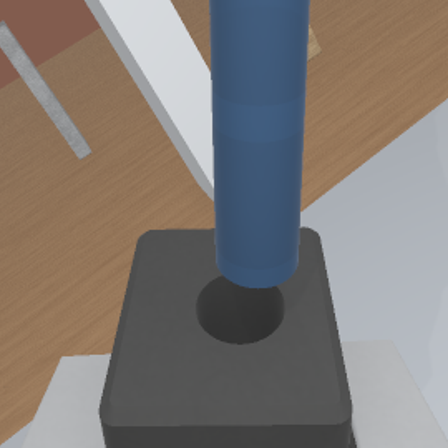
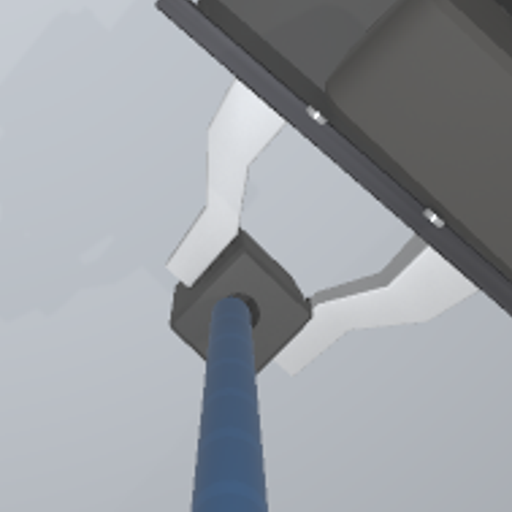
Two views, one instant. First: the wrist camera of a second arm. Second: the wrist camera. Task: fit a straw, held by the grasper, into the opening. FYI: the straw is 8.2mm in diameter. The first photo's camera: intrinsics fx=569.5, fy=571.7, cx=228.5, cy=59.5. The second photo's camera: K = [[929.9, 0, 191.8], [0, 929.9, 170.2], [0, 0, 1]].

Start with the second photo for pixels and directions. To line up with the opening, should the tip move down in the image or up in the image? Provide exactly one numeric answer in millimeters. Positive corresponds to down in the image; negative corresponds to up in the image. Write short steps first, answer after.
Tip at [230, 316], opening at [238, 313]
Gap along the axis ≈ 5.6 mm
Pushed straight in, it lands at [229, 311]
Its miss has a component of 2.8 px up in the image
Scale that way ≈ 4.55 px/mm
Offset = 2.8 / 4.55 = 0.6 mm
So: 0.6
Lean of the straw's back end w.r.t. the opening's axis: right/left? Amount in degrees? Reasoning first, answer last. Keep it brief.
Tip at [230, 316]
50 mm back along its center line: [230, 384]
If it were straight, that would be at [241, 383]
The difference has a component of 11.1 px left
At about 6.34 px/mm, that's 11.1 / 6.34 = 1.8 mm
Its back end leans asin(1.8 / 50) = 2° that way, so its tip points right
So: 2° left
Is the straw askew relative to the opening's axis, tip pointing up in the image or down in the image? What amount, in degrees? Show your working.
Tip at [230, 316]
50 mm back along its center line: [230, 384]
If it were straight, that would be at [241, 383]
The difference has a component of 1.1 px down in the image
At about 6.25 px/mm, that's 1.1 / 6.25 = 0.2 mm
Its back end leans asin(0.2 / 50) = 0° that way
So: 0°
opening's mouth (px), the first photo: [240, 305]
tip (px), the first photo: [256, 257]
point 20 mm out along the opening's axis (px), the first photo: [234, 138]
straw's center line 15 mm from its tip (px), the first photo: [258, 124]
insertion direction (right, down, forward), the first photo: [0.03, 0.91, 0.41]
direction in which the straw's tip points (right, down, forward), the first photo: [0.01, 0.92, 0.38]
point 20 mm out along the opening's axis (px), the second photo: [242, 335]
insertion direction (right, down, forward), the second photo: [0.01, -0.05, 1.00]
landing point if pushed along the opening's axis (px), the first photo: [257, 298]
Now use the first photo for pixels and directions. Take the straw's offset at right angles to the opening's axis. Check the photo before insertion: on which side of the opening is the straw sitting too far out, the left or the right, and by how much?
The right, 1.8 mm
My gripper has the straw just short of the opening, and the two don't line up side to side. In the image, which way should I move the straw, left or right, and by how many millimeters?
Left, 1.8 mm
